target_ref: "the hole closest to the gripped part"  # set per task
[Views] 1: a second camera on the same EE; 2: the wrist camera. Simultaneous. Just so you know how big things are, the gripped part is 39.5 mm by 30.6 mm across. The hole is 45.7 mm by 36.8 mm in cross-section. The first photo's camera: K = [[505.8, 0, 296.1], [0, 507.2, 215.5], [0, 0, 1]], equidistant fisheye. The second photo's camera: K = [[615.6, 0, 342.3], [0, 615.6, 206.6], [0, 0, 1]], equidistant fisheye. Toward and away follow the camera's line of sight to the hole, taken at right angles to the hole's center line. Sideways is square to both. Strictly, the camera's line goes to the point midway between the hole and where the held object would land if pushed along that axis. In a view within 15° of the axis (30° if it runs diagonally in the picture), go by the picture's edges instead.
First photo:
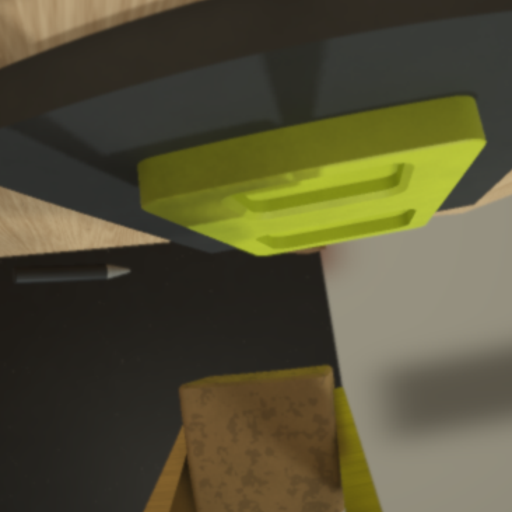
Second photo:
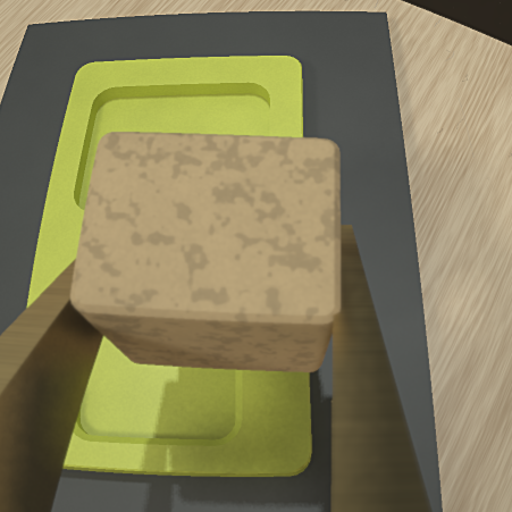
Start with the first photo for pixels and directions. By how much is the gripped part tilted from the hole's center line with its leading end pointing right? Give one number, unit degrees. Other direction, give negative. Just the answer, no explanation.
+2
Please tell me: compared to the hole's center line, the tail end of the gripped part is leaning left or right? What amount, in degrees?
2° left
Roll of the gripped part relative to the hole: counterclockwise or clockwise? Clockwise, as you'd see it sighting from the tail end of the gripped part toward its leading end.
clockwise
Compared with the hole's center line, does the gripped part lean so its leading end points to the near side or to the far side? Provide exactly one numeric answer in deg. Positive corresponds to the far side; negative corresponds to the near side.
+3
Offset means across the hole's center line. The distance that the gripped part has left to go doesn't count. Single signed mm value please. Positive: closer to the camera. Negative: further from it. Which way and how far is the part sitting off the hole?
-8
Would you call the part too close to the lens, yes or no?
No
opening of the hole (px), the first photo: (321, 195)
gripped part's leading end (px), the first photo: (260, 375)
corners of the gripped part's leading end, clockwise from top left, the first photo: (180, 385), (210, 376), (328, 364), (323, 372)
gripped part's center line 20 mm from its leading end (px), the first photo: (268, 443)
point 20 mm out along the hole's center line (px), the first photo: (334, 267)
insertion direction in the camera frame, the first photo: [-0.16, -0.97, 0.18]
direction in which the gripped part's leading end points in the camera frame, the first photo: [-0.12, -0.97, 0.23]
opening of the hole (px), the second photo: (153, 371)
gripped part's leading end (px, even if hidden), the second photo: (227, 297)
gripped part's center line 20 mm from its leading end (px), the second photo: (218, 262)
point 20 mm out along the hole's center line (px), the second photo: (135, 352)
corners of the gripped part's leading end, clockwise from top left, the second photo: (146, 229), (318, 236), (317, 368), (131, 359)
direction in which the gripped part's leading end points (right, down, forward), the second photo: [-0.10, 0.44, 0.89]
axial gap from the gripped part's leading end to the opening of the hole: 4.6 cm
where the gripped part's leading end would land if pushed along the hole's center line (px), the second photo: (245, 357)
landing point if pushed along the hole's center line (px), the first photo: (235, 215)
